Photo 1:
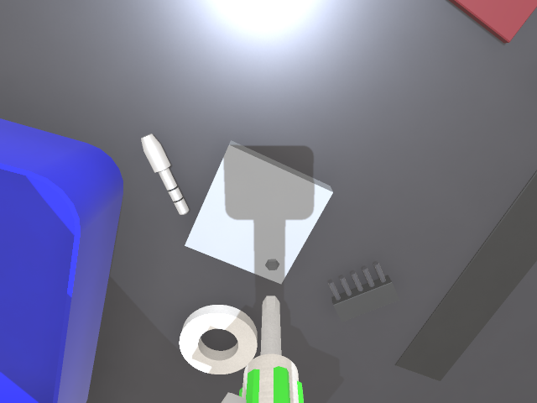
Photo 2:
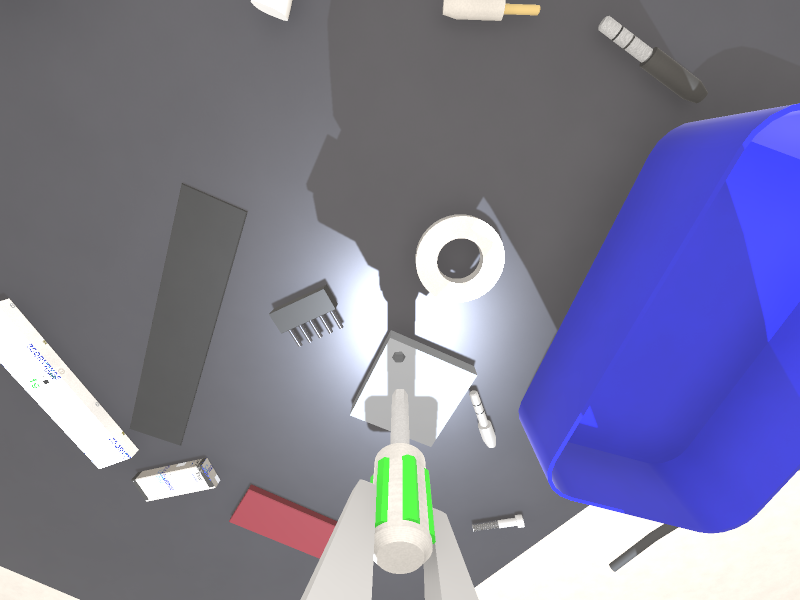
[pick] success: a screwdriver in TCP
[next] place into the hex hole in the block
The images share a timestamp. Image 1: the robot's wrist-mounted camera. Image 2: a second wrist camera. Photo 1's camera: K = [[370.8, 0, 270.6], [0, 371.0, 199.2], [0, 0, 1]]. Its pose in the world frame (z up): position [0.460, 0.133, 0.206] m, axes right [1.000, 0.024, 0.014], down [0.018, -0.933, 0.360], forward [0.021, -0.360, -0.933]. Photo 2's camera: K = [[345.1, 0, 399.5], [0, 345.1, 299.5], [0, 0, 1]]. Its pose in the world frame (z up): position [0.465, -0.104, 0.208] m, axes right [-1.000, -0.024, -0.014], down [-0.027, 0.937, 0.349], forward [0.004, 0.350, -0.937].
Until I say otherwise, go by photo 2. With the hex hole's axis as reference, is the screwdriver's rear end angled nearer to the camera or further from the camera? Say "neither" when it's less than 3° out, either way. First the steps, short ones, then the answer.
If it were straight, the screwdriver would be seen about 36° from end-on
It's seen about 36° from end-on
Its rear end leans 36 - 36 = 0°
Answer: neither
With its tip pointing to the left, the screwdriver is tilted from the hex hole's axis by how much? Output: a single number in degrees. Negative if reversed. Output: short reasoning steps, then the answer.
Tip at (400, 394)
50 mm back along its center line: (400, 466)
If it were straight, that would be at (398, 465)
The difference has a component of 1.6 px to the right
At about 2.35 px/mm, that's 1.6 / 2.35 = 0.7 mm
Its rear end leans asin(0.7 / 50) = 1° that way, so its tip points to the left
Answer: 1
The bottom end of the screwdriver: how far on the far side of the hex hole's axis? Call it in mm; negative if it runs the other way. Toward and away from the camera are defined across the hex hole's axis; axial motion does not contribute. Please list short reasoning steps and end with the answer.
Photo 2: tip at (400, 394), hex hole at (398, 357)
Photo 1: tip at (271, 301), hex hole at (272, 264)
Let g be the gap along the axis, d the offset away from photo 2's camera, and s the offset to the right in photo 2
s ≈ 1.4 mm
In photo 2 it looks 20.6 mm out along the axis: 0.5 g + 0.87 d - 0.01 s = 20.6
In photo 1 it looks 18.9 mm out along the axis: 0.52 g - 0.86 d - 0.05 s = 18.9
Solving: g = 38.8 mm, d = 1.4 mm
Answer: 1.4
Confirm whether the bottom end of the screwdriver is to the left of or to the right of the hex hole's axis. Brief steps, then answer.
Tip at (400, 394), hex hole at (398, 357)
Gap along the axis ≈ 39.0 mm
Pushed straight in, it lands at (400, 358)
Its miss has a component of 2.1 px to the right
Scale that way ≈ 1.5 px/mm
Offset = 2.1 / 1.5 = 1.4 mm
Answer: Right
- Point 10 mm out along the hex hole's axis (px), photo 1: (272, 273)
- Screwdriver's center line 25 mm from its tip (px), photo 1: (271, 334)
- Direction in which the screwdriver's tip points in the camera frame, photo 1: [0.00, -0.35, 0.93]
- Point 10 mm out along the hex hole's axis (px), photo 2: (398, 365)
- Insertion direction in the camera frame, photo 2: [0.01, -0.35, 0.94]
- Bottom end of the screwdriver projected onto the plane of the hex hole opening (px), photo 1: (270, 262)
